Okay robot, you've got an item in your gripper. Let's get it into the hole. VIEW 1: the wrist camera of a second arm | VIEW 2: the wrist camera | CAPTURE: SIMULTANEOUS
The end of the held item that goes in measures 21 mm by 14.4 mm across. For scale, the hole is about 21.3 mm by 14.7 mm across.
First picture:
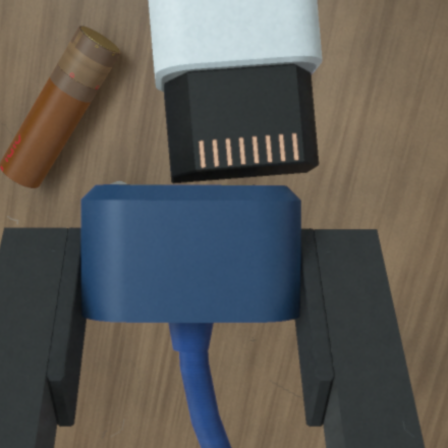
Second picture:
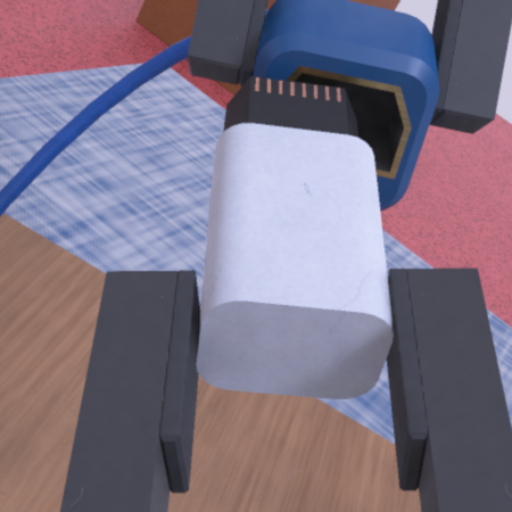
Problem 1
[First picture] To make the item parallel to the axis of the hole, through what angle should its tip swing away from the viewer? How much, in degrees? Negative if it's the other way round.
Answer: 5
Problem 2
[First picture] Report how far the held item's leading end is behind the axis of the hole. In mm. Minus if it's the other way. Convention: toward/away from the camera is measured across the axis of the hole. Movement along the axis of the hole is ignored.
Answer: 0.4
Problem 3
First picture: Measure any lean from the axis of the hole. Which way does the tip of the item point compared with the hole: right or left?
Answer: Right
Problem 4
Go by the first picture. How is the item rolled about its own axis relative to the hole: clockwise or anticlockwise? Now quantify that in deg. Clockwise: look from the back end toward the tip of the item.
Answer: Anticlockwise, 2 deg
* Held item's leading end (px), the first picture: (244, 173)
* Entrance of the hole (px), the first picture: (191, 185)
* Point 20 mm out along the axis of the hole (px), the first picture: (192, 43)
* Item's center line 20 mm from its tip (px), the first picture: (232, 34)
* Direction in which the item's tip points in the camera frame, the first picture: [0.09, 1.00, -0.02]
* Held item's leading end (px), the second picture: (291, 119)
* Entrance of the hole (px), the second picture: (338, 122)
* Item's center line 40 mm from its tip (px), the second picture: (292, 304)
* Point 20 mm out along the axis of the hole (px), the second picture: (334, 192)
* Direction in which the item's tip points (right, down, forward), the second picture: [-0.01, -0.72, 0.70]
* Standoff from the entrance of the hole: 1.8 mm
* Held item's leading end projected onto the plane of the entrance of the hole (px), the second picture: (291, 113)
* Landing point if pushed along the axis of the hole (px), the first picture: (244, 185)
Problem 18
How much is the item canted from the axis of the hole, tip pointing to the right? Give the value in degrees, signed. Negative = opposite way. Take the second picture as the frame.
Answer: -4
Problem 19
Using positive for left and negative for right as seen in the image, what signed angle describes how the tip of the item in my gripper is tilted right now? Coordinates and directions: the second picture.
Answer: 4°
